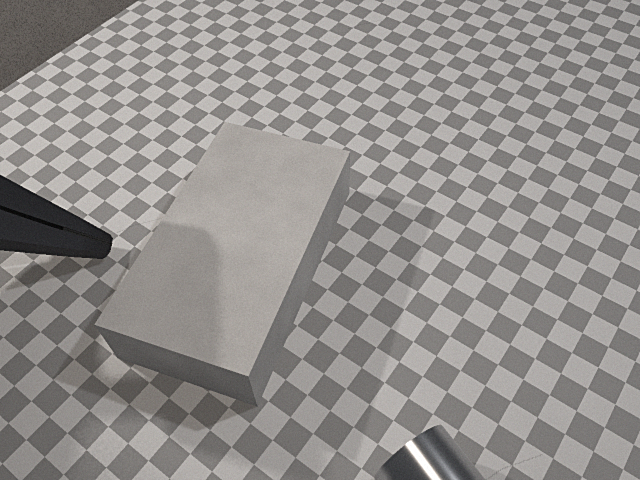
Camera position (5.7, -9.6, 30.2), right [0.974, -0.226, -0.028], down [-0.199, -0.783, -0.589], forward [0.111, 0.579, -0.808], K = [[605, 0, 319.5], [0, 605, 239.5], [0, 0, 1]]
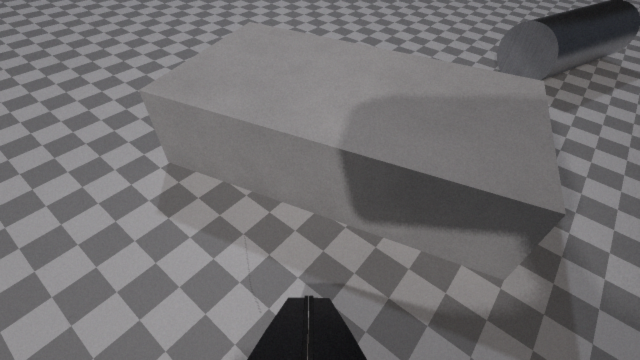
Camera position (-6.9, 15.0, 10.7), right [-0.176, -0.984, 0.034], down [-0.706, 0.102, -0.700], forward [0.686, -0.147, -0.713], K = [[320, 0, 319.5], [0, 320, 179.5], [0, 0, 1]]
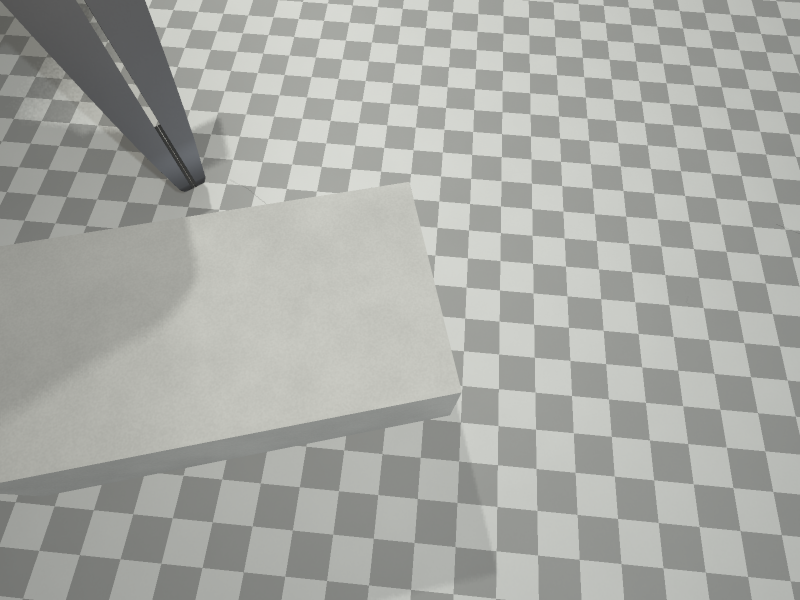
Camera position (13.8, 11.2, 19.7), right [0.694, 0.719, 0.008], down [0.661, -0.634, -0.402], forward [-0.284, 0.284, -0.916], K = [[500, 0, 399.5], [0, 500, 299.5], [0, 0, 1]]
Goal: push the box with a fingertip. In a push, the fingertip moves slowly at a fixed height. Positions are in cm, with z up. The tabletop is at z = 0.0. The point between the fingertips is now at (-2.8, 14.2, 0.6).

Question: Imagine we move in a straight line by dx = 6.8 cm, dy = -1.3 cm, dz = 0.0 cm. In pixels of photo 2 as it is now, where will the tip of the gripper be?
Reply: (313, 161)

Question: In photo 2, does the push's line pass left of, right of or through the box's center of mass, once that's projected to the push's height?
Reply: Left of it

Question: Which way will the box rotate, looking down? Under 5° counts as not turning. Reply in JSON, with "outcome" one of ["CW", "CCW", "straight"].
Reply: {"outcome": "CW"}

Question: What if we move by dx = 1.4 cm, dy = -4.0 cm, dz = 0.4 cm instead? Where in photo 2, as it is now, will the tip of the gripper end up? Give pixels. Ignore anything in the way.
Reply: (413, 248)

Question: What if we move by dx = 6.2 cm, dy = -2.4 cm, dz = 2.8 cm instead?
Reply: (344, 117)

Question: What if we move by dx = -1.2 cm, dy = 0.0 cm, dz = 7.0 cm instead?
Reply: (327, 180)
